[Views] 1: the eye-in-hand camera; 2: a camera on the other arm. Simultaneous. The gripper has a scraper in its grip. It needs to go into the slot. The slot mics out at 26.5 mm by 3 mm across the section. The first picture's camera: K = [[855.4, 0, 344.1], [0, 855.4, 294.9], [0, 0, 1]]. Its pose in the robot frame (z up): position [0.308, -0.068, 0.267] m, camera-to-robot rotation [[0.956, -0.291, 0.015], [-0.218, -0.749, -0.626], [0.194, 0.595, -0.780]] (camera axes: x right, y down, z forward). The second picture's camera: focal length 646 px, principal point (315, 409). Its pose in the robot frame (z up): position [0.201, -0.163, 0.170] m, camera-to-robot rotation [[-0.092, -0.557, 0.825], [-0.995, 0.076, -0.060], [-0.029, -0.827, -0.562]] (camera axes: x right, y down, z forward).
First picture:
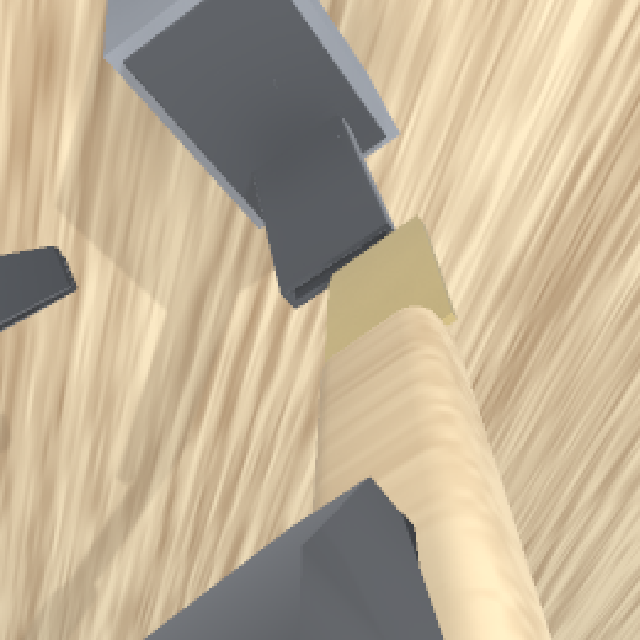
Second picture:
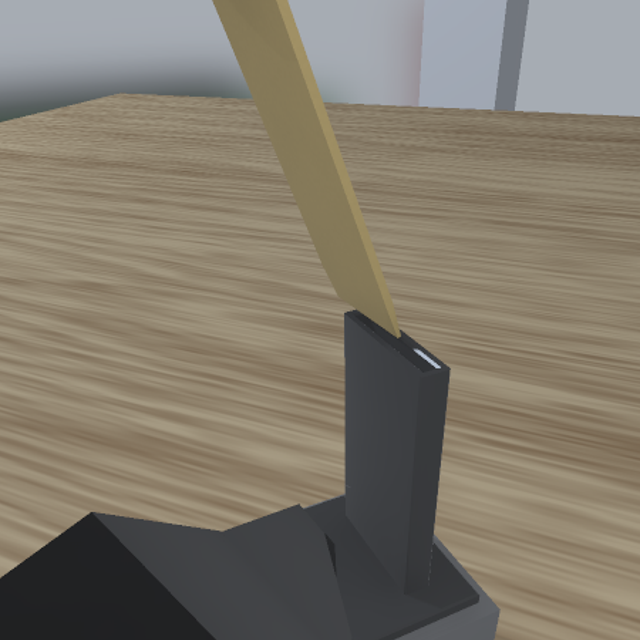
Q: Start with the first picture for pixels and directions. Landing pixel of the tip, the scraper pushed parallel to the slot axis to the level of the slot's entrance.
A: (374, 243)
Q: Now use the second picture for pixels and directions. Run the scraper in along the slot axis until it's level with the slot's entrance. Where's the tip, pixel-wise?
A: (367, 319)
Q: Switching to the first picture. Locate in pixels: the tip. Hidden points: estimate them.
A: (375, 246)
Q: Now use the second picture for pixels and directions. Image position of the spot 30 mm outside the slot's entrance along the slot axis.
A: (399, 181)
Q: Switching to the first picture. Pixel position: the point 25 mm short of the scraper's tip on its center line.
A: (379, 281)
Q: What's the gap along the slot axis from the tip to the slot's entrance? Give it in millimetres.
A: 1.0 mm
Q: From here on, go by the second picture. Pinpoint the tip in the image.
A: (367, 315)
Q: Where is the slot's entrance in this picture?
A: (393, 338)
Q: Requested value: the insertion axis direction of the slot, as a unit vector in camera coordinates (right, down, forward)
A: [0.03, 0.83, 0.56]
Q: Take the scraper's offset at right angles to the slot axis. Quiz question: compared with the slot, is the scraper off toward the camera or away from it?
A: Away from it
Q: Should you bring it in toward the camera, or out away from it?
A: In toward the camera
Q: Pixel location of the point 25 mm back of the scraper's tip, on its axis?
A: (326, 207)
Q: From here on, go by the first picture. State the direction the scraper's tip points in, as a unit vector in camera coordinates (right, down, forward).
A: [0.00, -0.34, 0.94]
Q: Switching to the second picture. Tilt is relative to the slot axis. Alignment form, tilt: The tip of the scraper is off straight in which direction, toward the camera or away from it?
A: The tip is off straight by 11° away from the camera.
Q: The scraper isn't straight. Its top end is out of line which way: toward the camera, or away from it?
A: toward
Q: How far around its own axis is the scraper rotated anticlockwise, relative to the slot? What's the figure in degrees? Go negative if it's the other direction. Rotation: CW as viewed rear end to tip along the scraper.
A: 2
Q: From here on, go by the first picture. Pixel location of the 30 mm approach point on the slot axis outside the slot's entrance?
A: (368, 351)
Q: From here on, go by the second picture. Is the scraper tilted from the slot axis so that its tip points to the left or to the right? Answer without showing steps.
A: right
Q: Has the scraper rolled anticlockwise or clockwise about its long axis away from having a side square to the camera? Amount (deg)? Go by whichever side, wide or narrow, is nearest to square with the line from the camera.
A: anticlockwise, 20°
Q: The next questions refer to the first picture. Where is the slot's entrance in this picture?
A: (340, 267)
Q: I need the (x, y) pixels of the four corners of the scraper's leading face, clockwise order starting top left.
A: (333, 273), (416, 215), (418, 217), (335, 276)
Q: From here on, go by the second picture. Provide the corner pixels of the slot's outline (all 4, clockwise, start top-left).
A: (354, 314), (367, 311), (437, 367), (423, 370)
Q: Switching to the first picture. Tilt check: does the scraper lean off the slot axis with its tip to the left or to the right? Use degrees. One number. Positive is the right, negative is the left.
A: 5
